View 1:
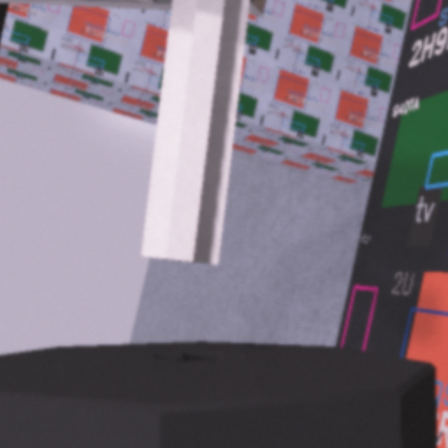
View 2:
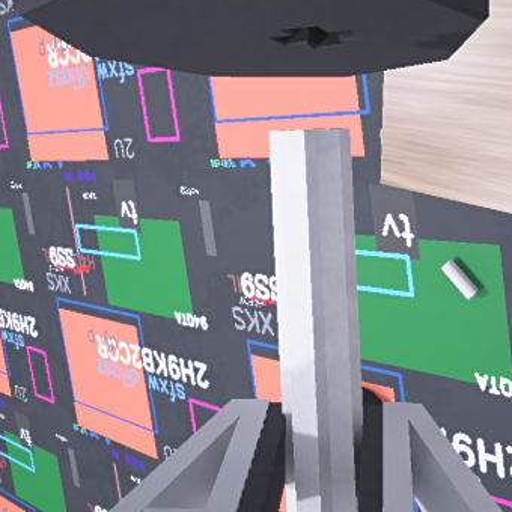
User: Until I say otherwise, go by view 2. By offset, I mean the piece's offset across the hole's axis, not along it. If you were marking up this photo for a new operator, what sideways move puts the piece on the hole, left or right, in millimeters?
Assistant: Right, 0.7 mm
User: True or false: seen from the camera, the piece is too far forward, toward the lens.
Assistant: True
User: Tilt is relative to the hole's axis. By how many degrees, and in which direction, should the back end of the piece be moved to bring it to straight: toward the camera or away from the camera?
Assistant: 6°, toward the camera
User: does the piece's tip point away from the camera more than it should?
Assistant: no
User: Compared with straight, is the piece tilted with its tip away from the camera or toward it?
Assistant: It's tilted with its tip toward the camera.
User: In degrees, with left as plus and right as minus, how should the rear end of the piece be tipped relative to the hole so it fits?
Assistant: +3°
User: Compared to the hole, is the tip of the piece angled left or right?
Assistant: Left.
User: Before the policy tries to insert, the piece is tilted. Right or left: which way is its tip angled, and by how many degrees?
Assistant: Left, 3 degrees
